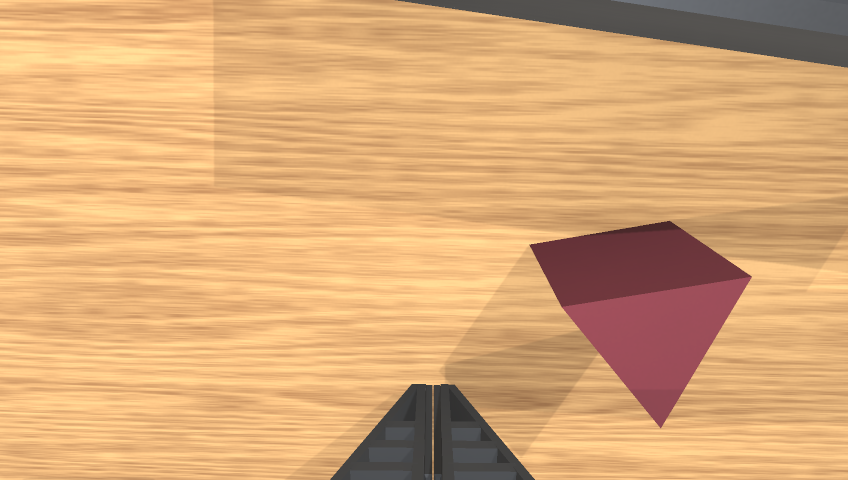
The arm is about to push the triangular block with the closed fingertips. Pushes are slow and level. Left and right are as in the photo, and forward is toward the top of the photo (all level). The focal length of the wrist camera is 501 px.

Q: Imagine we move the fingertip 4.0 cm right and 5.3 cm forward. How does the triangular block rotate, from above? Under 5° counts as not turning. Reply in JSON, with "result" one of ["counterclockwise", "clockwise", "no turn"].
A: {"result": "clockwise"}
